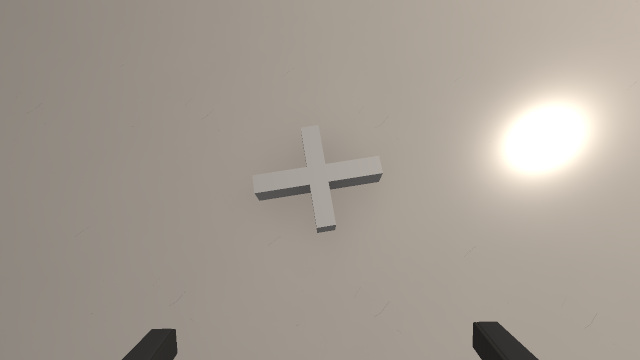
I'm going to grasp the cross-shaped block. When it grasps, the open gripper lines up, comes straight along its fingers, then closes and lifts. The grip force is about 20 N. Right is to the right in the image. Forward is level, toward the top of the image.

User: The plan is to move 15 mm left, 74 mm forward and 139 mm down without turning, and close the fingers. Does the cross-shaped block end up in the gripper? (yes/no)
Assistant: yes

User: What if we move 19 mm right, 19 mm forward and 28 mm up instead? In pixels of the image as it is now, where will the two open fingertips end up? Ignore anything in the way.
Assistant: (213, 281) and (566, 273)

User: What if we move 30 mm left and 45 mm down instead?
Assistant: (150, 329) and (372, 324)
